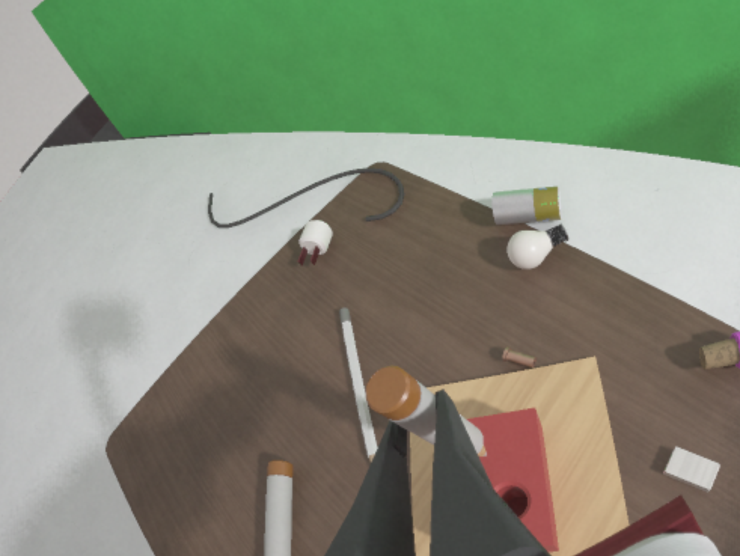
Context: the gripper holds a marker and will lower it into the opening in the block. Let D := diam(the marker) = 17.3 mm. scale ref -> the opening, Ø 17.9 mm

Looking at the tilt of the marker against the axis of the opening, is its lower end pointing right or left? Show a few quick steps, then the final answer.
Lower end at (485, 454)
50 mm back along its center line: (449, 431)
If it were straight, that would be at (460, 422)
The difference has a component of 12.0 px left
At about 2.24 px/mm, that's 12.0 / 2.24 = 5.4 mm
Its back end leans asin(5.4 / 50) = 6° that way, so its lower end points right
Final answer: Right
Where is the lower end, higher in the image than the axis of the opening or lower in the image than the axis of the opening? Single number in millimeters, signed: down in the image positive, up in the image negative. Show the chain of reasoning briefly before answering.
Lower end at (485, 454), opening at (509, 501)
Gap along the axis ≈ 3.0 mm
Pushed straight in, it lands at (486, 456)
Its miss has a component of 46.8 px up in the image
Scale that way ≈ 1.85 px/mm
Offset = 46.8 / 1.85 = 25.3 mm
Final answer: -25.3
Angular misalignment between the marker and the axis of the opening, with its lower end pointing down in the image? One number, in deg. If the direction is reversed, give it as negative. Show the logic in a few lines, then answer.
Lower end at (485, 454)
50 mm back along its center line: (449, 431)
If it were straight, that would be at (460, 422)
The difference has a component of 7.1 px down in the image
At about 2.15 px/mm, that's 7.1 / 2.15 = 3.3 mm
Its back end leans asin(3.3 / 50) = 4° that way, so its lower end points up in the image
Final answer: -4
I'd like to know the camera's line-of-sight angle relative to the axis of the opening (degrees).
15
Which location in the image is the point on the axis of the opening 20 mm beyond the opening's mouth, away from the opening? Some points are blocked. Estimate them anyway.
(502, 493)
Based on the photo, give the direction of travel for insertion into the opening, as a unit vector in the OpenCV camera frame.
[0.25, 0.56, 0.79]
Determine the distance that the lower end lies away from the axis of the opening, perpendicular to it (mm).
27.7
